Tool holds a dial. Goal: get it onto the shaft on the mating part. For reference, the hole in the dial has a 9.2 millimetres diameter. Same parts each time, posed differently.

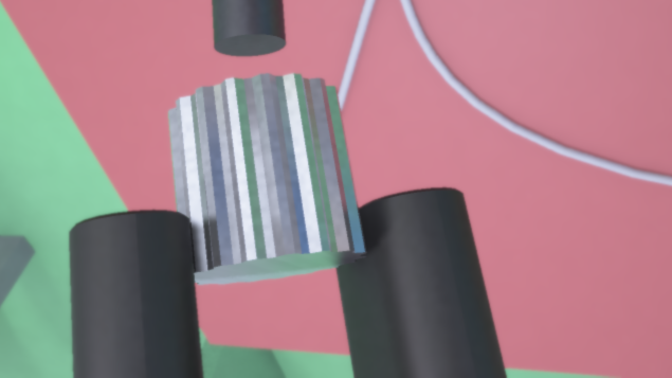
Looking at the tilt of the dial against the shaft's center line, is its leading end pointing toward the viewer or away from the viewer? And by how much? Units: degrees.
Away, 7°

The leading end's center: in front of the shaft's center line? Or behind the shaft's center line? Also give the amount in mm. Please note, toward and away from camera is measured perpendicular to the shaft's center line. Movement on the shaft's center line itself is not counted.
In front, 0.1 mm

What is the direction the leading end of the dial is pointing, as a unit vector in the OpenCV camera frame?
[-0.14, -0.93, 0.36]

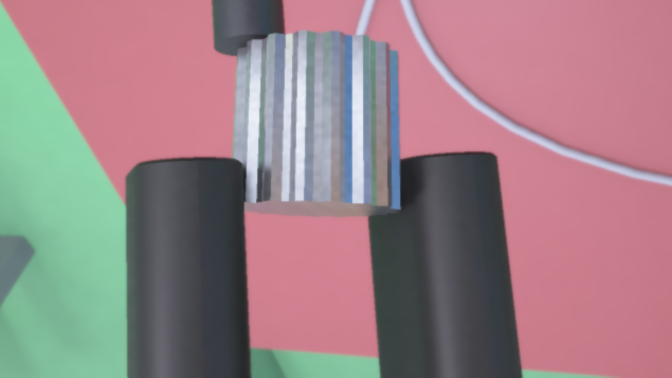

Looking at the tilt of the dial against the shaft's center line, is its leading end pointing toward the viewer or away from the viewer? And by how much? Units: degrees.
Away, 1°

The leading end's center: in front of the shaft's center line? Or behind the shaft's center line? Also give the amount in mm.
Behind, 3.3 mm

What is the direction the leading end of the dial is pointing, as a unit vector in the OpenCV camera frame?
[0.03, -0.97, 0.25]

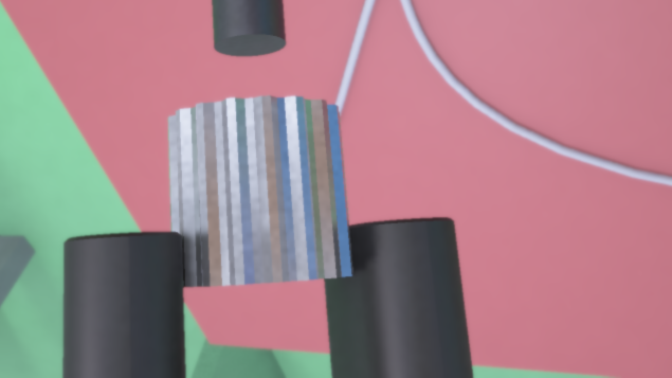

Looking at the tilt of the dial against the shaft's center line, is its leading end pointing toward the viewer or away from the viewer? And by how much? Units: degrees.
0°

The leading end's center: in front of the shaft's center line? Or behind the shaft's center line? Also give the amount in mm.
0.0 mm

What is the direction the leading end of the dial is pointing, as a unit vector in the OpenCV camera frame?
[-0.06, -0.97, 0.24]

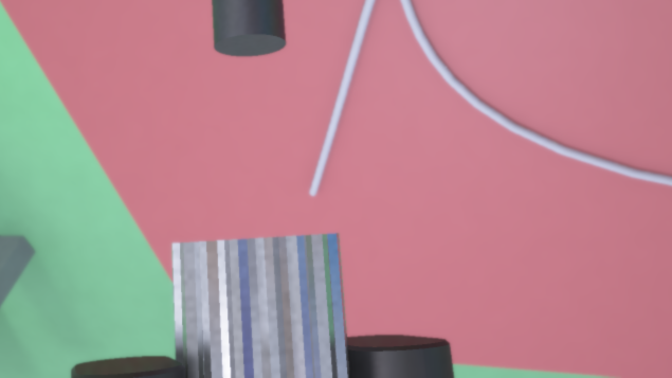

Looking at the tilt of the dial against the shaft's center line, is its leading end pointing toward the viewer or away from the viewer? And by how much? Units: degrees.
Toward, 2°

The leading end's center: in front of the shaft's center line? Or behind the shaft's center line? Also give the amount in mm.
Behind, 5.6 mm

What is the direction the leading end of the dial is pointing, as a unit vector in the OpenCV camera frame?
[-0.06, -0.98, 0.20]

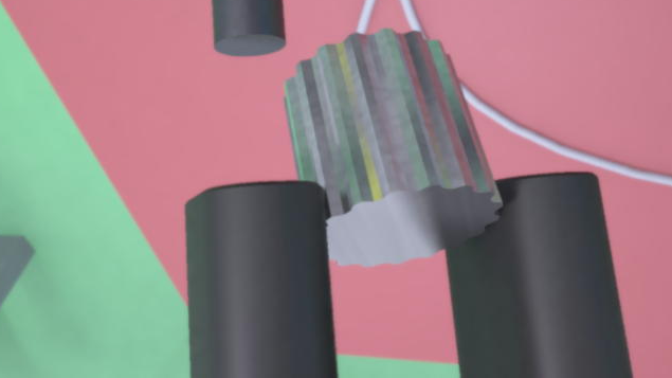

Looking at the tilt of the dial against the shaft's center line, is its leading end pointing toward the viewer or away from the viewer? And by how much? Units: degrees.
Away, 20°

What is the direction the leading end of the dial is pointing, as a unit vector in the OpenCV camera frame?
[-0.14, -0.82, 0.56]

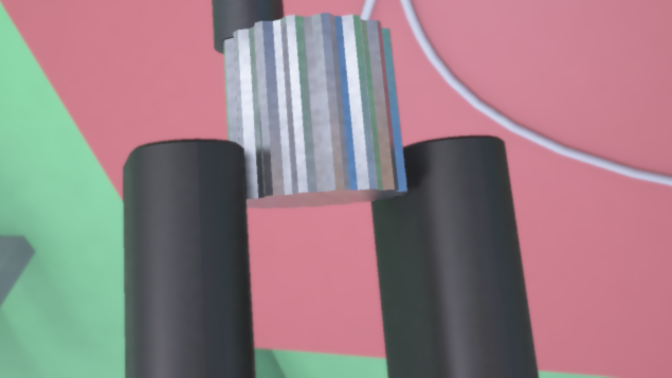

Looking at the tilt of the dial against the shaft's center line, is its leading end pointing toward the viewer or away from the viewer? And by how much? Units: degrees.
0°

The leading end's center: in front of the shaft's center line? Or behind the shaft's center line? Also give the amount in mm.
In front, 0.2 mm

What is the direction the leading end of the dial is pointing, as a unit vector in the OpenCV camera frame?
[-0.06, -0.97, 0.24]
